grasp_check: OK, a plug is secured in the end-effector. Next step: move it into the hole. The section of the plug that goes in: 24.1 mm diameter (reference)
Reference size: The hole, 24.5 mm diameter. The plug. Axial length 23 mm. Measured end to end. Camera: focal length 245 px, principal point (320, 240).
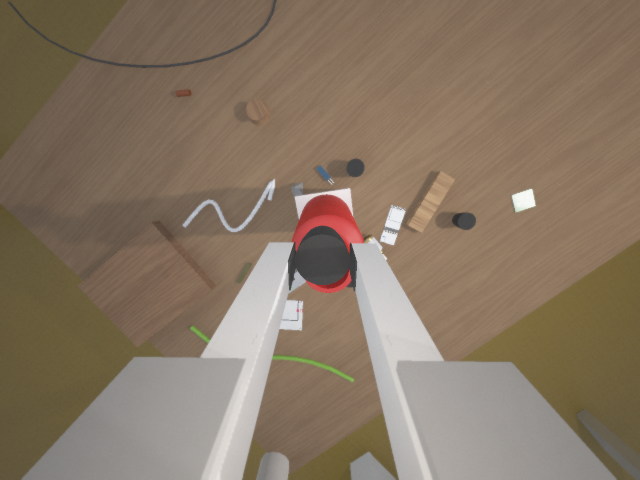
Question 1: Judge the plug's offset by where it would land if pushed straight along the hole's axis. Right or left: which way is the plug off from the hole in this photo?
It's off to the left.
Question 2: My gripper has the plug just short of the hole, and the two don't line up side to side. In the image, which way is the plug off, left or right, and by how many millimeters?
Left, 3.0 mm
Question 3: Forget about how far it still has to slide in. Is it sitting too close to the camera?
Yes
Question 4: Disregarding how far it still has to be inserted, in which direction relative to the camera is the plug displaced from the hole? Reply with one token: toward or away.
toward
